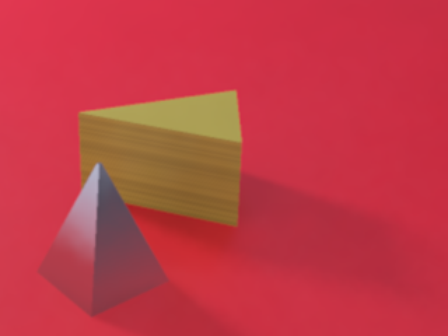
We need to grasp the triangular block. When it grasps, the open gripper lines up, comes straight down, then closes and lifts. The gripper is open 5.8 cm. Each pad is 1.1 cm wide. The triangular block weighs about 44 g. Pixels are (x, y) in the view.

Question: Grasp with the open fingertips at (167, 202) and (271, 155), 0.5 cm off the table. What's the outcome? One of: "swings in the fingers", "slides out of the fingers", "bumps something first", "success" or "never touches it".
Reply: bumps something first
